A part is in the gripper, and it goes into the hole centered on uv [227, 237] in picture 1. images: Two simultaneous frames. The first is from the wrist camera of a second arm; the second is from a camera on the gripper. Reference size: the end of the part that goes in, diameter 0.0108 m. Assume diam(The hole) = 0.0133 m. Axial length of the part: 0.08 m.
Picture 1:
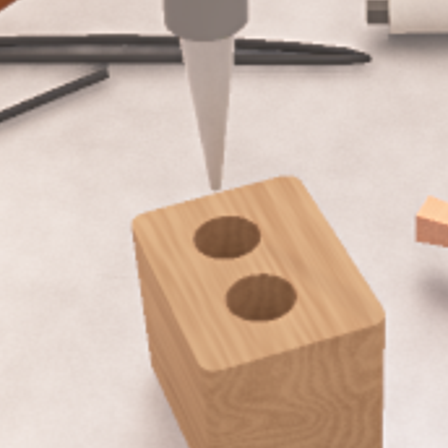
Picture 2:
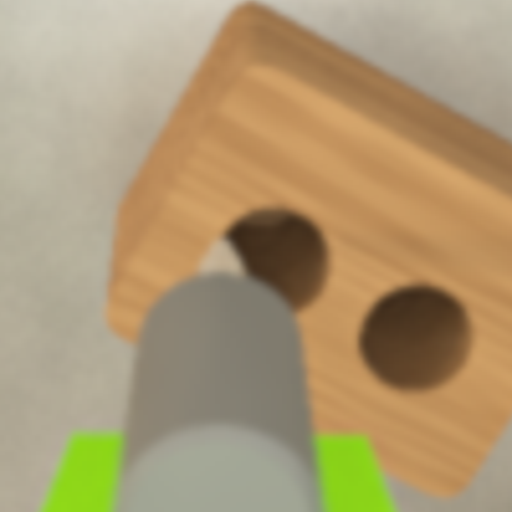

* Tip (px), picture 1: (215, 187)
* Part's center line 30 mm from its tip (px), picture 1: (208, 55)
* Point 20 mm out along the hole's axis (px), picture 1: (220, 155)
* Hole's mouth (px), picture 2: (272, 263)
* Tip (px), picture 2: (221, 248)
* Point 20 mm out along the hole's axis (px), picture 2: (281, 322)
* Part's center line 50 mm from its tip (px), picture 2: (219, 396)
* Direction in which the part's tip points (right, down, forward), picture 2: [-0.10, -0.18, 0.98]
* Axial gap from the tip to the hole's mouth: 7.0 mm
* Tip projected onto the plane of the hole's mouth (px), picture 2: (220, 229)
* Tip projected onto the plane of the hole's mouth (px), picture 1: (218, 215)
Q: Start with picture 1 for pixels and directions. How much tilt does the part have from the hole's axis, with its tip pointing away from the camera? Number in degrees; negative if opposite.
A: -2.9
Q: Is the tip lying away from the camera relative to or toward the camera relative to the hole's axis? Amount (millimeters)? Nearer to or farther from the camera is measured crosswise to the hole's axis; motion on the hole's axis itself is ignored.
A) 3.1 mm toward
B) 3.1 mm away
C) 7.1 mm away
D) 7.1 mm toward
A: C
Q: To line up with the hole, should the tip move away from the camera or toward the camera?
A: Toward
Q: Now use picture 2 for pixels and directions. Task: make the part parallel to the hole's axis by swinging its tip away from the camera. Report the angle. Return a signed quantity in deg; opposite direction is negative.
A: -3.0
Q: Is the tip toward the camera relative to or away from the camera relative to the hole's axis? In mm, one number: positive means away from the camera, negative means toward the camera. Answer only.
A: -4.6
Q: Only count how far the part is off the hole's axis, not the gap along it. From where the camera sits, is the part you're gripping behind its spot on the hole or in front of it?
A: In front
